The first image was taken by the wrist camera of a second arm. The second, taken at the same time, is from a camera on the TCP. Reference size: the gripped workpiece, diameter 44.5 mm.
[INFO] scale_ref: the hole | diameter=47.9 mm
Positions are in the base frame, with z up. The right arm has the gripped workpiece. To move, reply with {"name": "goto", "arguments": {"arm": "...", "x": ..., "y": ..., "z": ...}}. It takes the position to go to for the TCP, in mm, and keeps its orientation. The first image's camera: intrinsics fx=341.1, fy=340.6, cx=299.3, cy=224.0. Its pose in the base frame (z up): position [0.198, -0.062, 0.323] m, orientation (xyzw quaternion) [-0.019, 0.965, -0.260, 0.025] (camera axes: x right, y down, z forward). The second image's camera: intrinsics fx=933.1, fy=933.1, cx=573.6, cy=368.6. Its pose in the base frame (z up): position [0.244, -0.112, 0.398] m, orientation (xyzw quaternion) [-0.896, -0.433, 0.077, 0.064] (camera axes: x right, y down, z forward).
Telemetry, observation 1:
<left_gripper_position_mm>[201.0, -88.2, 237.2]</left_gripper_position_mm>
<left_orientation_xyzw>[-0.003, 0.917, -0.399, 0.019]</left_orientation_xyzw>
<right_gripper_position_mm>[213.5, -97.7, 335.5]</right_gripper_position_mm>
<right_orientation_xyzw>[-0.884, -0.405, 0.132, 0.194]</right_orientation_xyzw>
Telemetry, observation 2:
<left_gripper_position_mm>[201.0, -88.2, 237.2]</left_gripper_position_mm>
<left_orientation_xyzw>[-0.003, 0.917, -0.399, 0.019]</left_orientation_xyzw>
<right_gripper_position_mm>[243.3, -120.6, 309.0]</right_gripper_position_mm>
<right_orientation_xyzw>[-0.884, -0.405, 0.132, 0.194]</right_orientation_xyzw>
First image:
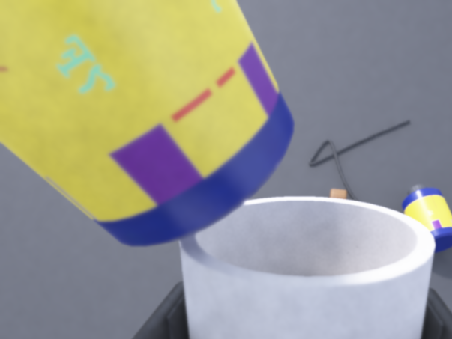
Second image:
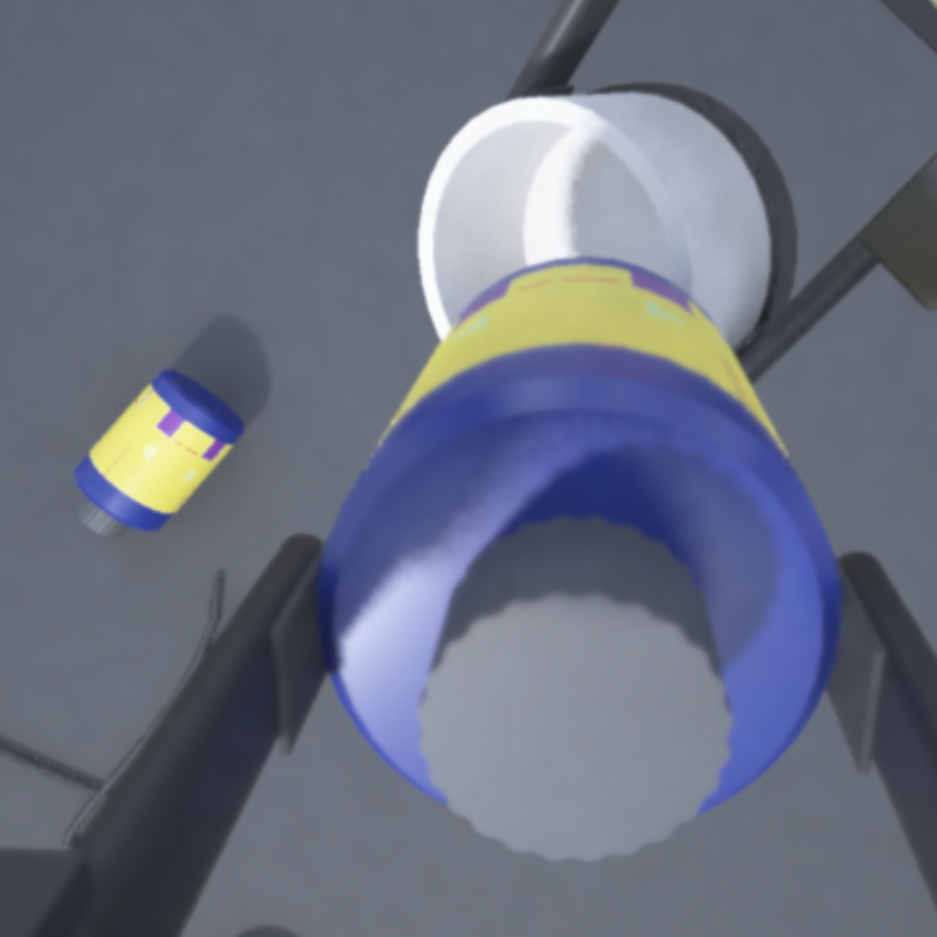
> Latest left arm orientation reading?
[-0.003, 0.917, -0.399, 0.019]
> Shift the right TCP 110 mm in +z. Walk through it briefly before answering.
Now at [243.3, -120.6, 309.0]
Move by [0.0, 0.0, 110.0]
x: 243.3 + 0.0 = 243.3
y: -120.6 + 0.0 = -120.6
z: 309.0 + 110.0 = 419.0
So: {"name": "goto", "arguments": {"arm": "right", "x": 243.3, "y": -120.6, "z": 419.0}}
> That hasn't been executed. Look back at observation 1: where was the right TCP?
[213.5, -97.7, 335.5]
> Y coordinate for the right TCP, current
-120.6 mm
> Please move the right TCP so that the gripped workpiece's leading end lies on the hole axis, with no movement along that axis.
{"name": "goto", "arguments": {"arm": "right", "x": 221.0, "y": -120.1, "z": 309.1}}
